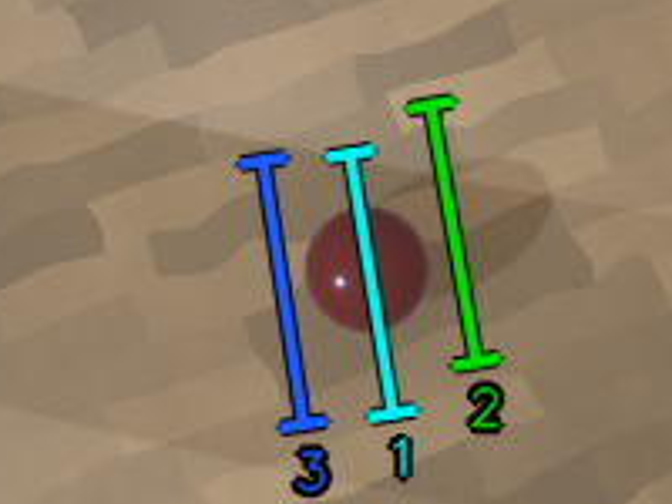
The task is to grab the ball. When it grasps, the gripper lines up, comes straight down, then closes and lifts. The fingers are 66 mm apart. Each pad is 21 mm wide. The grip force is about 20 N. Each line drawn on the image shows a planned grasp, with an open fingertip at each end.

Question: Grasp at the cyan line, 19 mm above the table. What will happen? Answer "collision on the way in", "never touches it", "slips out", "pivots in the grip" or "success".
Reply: success
